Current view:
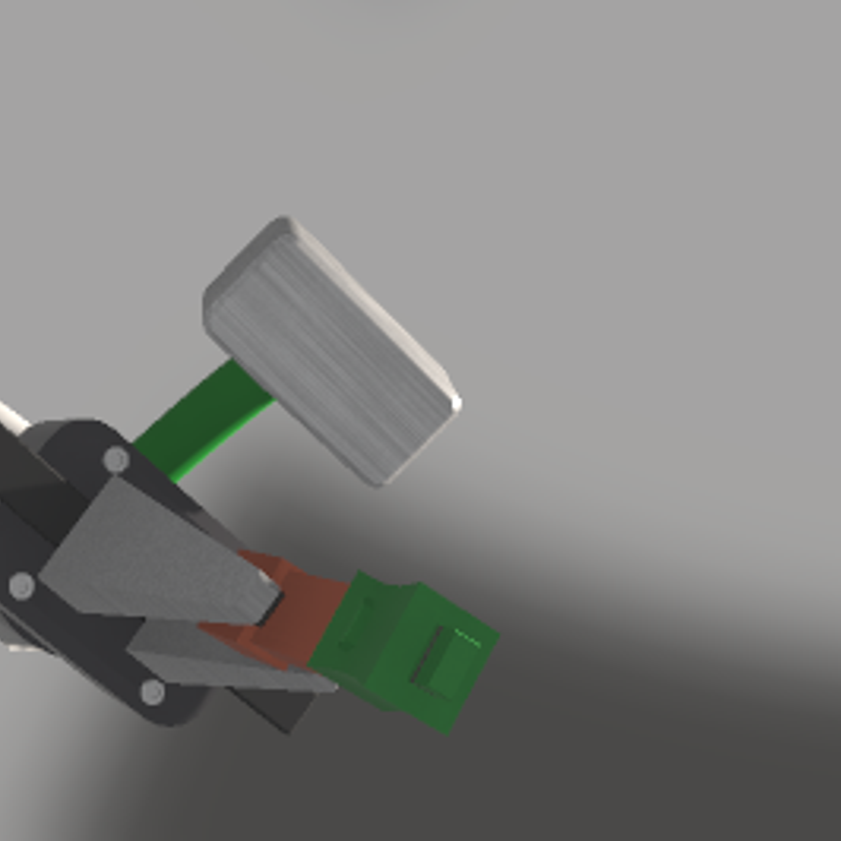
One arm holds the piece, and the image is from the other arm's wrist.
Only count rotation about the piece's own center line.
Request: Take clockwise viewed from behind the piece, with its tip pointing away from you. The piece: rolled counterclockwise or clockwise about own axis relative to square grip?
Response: clockwise

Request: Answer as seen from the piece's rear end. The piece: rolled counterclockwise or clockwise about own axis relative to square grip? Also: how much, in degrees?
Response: 8° clockwise
